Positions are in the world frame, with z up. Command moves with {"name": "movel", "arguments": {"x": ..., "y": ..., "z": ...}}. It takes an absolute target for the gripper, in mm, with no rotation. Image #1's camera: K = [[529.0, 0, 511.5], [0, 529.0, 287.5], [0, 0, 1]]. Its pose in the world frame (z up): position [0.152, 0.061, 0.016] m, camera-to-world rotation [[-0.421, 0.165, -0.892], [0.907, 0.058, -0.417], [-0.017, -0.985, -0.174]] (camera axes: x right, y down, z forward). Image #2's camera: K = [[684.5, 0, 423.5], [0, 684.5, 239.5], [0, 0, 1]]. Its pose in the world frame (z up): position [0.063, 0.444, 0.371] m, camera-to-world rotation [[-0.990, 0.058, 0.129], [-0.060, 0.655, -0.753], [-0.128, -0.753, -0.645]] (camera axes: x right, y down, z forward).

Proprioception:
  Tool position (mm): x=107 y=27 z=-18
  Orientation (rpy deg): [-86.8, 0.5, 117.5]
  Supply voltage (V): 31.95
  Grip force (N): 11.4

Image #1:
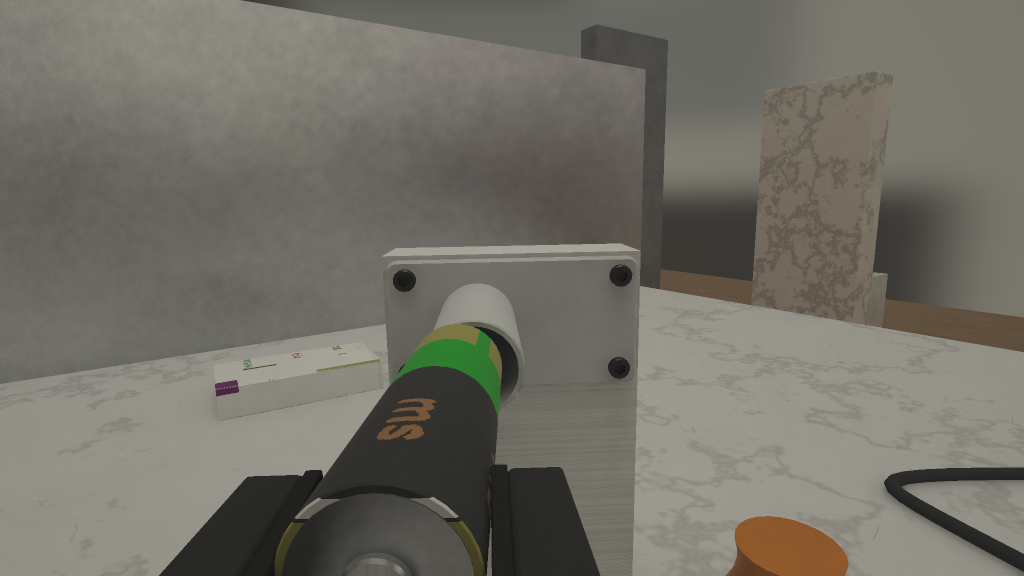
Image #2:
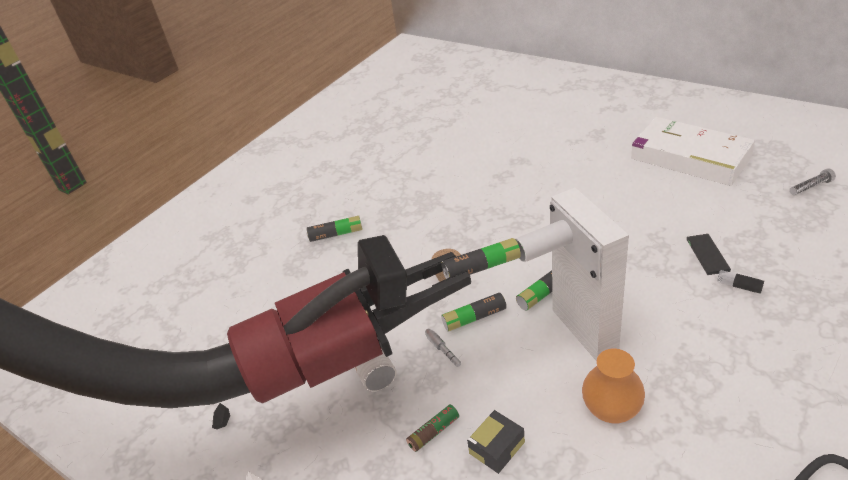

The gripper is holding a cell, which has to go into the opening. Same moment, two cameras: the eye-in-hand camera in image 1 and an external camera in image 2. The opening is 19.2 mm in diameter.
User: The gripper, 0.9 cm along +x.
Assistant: {"name": "movel", "arguments": {"x": 116, "y": 27, "z": -18}}
